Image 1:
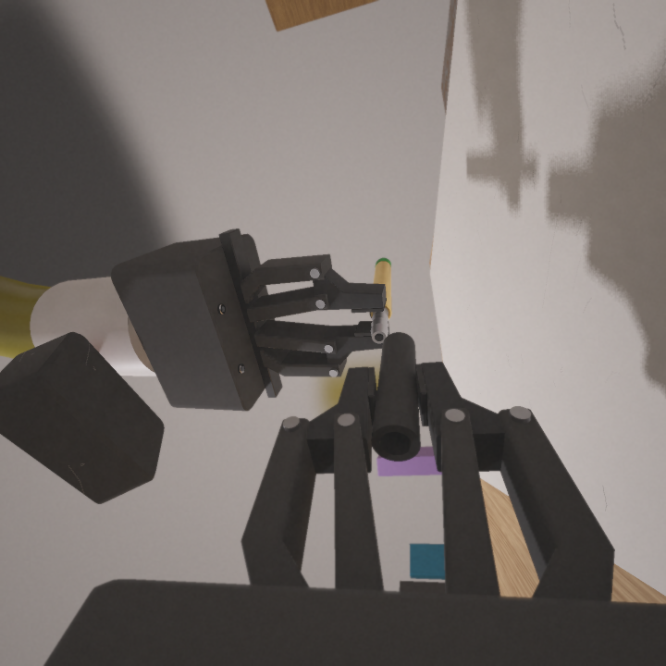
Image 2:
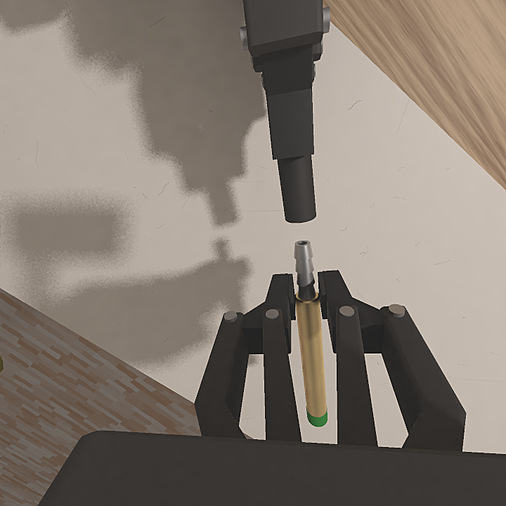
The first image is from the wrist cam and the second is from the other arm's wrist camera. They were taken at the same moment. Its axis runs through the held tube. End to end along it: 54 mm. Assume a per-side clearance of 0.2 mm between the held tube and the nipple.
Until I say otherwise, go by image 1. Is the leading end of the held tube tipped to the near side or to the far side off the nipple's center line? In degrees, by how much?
far side, 1.1°
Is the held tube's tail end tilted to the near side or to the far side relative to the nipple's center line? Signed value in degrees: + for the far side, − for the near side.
-1.1
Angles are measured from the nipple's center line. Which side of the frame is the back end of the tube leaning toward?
Left
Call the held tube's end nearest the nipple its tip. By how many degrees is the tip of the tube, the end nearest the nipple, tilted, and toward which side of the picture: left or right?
2.2° to the right
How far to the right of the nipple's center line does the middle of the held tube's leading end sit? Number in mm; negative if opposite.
8
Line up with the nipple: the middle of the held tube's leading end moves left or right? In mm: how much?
left, 8 mm
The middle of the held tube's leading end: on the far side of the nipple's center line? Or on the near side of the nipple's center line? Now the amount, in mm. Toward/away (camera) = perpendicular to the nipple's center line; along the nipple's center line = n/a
near side, 1 mm
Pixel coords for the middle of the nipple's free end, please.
(379, 337)
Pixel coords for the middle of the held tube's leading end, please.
(398, 345)
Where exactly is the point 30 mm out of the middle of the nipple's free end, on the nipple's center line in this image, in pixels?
(376, 377)
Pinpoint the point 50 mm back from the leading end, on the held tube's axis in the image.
(395, 432)
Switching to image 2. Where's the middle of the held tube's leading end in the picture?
(300, 217)
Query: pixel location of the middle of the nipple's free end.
(302, 243)
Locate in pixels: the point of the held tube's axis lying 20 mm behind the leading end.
(295, 169)
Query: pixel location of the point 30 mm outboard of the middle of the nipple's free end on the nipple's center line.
(295, 166)
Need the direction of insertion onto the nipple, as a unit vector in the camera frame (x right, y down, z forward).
[0.16, 0.91, 0.39]
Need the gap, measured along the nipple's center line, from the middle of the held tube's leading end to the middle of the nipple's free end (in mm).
8 mm
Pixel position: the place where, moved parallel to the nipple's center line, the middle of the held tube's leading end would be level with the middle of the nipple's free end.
(302, 235)
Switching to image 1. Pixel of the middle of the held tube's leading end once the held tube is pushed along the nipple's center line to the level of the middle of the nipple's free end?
(398, 336)
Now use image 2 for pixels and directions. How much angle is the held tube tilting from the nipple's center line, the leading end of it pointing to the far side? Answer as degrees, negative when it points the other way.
2.1
